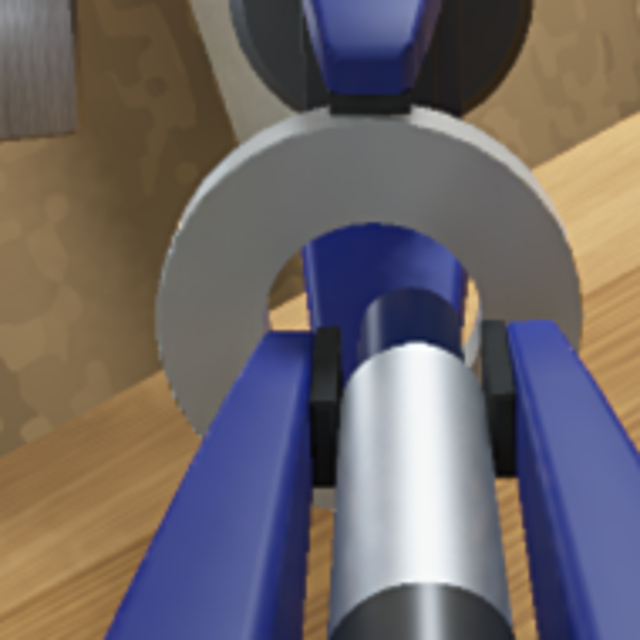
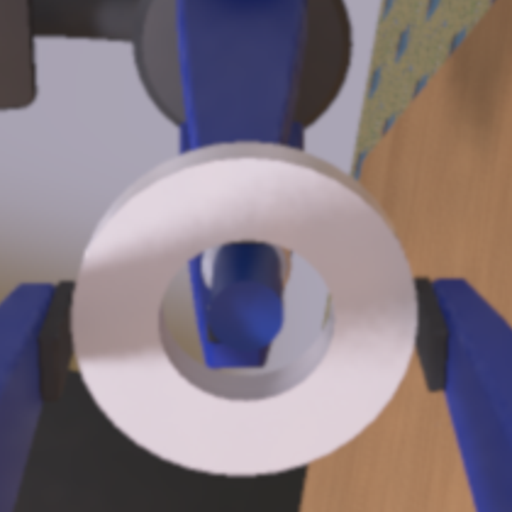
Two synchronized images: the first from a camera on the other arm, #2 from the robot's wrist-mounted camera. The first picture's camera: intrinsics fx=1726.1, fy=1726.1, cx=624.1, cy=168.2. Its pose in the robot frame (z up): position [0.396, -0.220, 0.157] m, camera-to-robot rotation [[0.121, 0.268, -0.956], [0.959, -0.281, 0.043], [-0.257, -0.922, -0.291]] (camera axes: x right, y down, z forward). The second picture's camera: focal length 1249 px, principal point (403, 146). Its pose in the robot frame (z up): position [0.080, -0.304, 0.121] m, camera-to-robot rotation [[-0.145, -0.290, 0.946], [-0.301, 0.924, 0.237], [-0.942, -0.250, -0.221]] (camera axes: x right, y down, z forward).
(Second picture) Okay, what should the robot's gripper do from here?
It's lined up and straight, so slide it straight on.
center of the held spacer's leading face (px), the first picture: (373, 325)
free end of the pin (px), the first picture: (411, 334)
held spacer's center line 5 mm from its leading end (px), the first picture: (373, 307)
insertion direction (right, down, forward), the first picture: [0.13, 0.30, -0.95]
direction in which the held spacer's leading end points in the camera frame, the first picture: [0.13, 0.29, -0.95]
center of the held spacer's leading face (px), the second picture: (247, 299)
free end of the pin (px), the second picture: (246, 316)
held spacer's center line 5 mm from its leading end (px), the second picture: (247, 315)
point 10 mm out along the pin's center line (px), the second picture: (246, 349)
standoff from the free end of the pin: 3.0 mm
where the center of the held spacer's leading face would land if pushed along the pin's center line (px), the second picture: (247, 290)
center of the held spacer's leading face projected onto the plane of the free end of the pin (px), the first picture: (373, 336)
